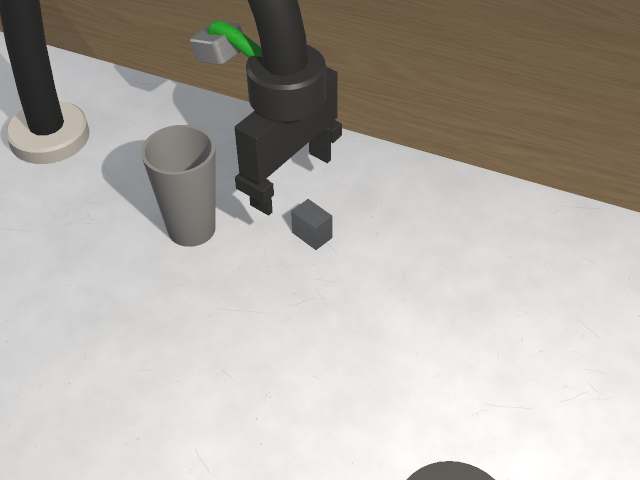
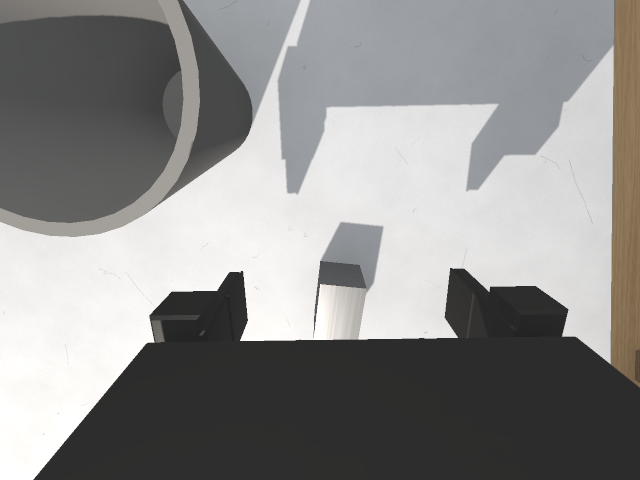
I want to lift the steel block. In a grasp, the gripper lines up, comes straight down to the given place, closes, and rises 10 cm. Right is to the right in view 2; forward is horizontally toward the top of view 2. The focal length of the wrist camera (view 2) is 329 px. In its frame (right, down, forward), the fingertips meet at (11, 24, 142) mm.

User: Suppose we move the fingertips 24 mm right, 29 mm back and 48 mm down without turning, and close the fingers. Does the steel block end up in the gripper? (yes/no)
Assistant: yes
